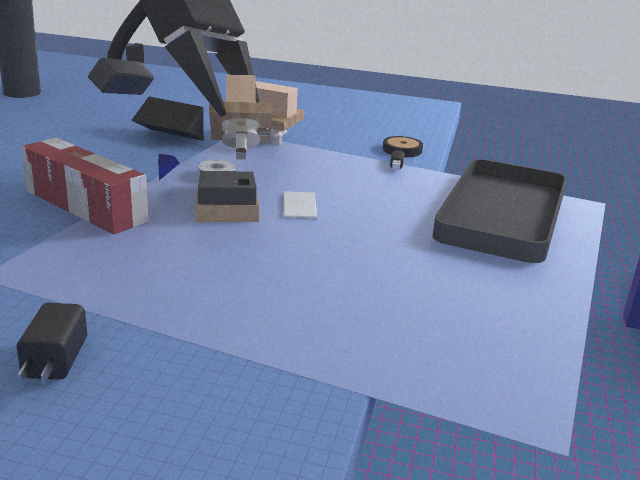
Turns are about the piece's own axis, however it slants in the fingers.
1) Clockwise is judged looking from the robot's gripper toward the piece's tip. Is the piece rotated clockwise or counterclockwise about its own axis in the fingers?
counterclockwise
